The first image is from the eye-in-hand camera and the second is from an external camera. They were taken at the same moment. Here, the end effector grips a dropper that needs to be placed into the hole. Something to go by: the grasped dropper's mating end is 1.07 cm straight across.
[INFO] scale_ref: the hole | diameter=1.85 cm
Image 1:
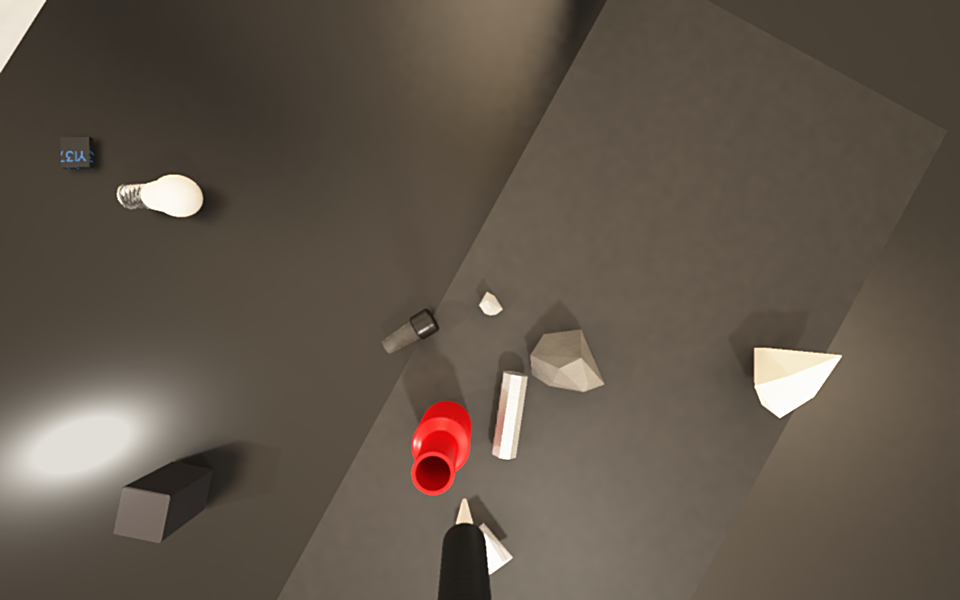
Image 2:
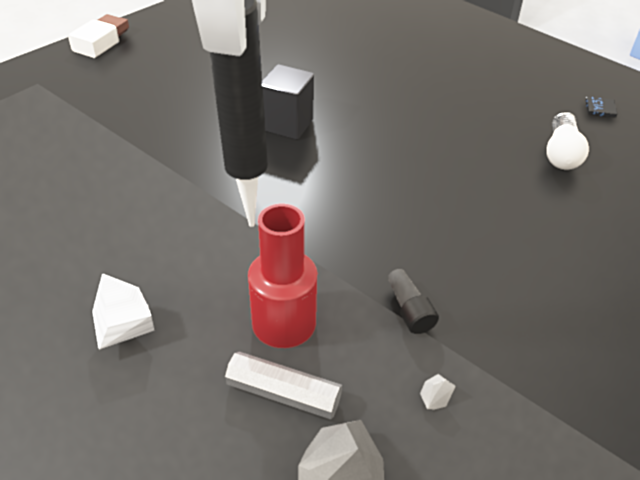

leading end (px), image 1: [464, 500]
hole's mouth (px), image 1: [432, 473]
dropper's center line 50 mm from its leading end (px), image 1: [464, 569]
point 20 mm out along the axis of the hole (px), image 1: [427, 491]
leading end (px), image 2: [251, 224]
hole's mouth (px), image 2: [281, 219]
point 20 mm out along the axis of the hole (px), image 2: [280, 186]
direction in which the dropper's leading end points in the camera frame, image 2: [-0.01, 0.68, 0.73]
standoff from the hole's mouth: 9.6 mm
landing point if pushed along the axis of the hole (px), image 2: [252, 240]
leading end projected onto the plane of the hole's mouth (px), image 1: [465, 491]
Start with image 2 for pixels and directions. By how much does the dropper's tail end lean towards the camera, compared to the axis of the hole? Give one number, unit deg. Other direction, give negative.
+2
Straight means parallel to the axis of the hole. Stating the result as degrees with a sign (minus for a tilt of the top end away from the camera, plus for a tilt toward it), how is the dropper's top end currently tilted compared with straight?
+2°
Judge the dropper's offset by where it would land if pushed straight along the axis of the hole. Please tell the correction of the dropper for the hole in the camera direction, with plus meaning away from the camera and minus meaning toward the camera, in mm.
+13.3 mm
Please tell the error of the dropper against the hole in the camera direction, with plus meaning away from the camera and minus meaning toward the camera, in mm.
-13.3 mm
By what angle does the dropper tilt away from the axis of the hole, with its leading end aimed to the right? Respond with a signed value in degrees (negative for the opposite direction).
+1
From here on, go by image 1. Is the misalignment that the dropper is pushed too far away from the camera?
Yes
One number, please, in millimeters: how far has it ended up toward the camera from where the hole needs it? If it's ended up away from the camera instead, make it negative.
-6.1 mm
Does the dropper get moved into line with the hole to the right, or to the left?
left
